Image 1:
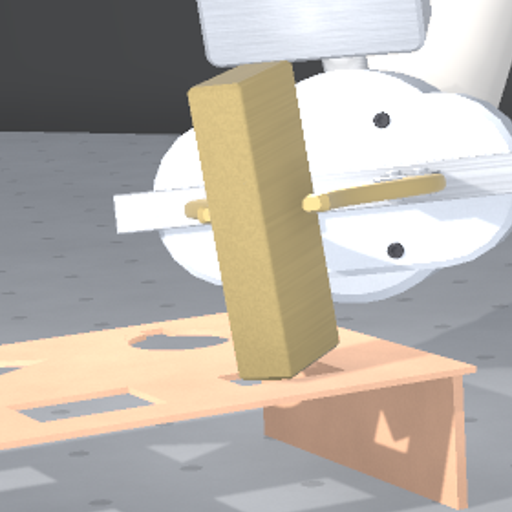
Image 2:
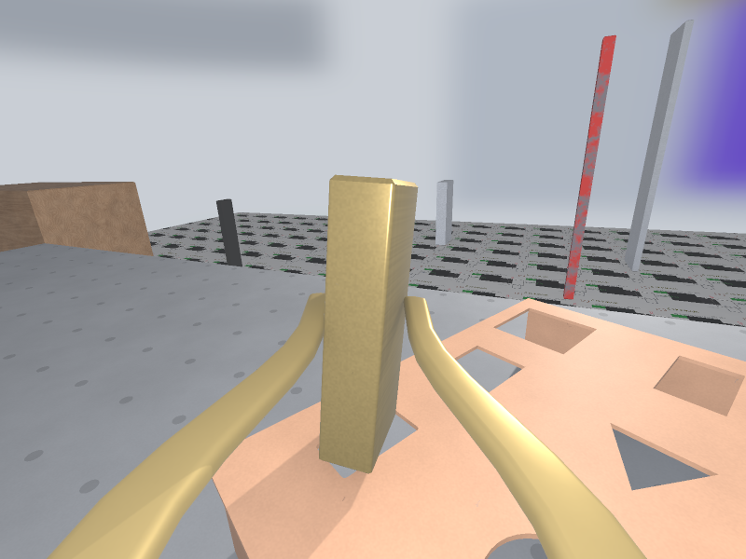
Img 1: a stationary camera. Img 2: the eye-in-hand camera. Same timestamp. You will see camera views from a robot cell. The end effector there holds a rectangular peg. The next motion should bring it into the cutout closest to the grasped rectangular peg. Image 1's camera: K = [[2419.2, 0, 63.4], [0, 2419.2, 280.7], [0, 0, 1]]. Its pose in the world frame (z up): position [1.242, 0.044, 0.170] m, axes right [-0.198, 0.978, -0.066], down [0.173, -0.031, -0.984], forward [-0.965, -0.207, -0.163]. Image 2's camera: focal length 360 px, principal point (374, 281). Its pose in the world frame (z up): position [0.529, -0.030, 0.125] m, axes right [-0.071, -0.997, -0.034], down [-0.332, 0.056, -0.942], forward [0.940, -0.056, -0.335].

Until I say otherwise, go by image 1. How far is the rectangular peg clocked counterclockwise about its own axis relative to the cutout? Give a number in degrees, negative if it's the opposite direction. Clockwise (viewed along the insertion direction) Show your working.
Across its bottom, its midline runs from (268, 364) to (313, 363)
Matched to the cutout, that would run from (278, 359) to (303, 367)
So it's rolled about 34° counterclockwise
Answer: 34
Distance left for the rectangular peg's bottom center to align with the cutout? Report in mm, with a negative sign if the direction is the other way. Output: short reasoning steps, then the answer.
Bottom at (290, 363), cutout at (281, 373)
Gap along the axis ≈ 2.2 mm
Pushed straight in, it lands at (291, 371)
Its miss has a component of 10.2 px right
Scale that way ≈ 3.81 px/mm
Offset = 10.2 / 3.81 = 2.7 mm
Answer: 2.7
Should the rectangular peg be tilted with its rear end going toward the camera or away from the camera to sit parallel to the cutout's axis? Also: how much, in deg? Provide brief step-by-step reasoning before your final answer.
If it were straight, the rectangular peg would be seen about 78° from end-on
It's seen about 75° from end-on
Its rear end leans 78 - 75 = 3° toward the camera, so its bottom points away from the camera
Answer: Away, 3°
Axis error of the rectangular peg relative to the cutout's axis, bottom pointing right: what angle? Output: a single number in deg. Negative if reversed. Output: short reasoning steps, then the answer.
Bottom at (290, 363)
50 mm back along its center line: (258, 180)
If it were straight, that would be at (281, 175)
The difference has a component of 23.1 px left
At about 3.87 px/mm, that's 23.1 / 3.87 = 6.0 mm
Its rear end leans asin(6.0 / 50) = 7° that way, so its bottom points right
Answer: 7
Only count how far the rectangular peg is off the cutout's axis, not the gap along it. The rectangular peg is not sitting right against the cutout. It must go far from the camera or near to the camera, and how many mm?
Near to the camera, by 1.5 mm.
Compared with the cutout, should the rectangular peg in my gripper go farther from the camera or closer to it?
It should go closer to the camera.
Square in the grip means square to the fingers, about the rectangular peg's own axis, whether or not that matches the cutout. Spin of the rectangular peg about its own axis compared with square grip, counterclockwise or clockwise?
Clockwise
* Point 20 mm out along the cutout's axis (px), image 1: (277, 298)
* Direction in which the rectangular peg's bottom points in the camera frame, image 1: [0.19, 0.96, 0.21]
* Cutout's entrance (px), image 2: (368, 437)
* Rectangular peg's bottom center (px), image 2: (360, 436)
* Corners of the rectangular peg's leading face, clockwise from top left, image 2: (355, 407), (392, 416), (368, 473), (322, 460)
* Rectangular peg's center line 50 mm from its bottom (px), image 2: (371, 283)
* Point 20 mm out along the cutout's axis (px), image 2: (366, 384)
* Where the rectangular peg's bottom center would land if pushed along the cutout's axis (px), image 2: (361, 441)
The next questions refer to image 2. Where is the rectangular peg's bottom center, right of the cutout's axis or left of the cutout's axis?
Left
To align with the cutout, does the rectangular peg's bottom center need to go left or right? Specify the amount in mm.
Right, 2.5 mm
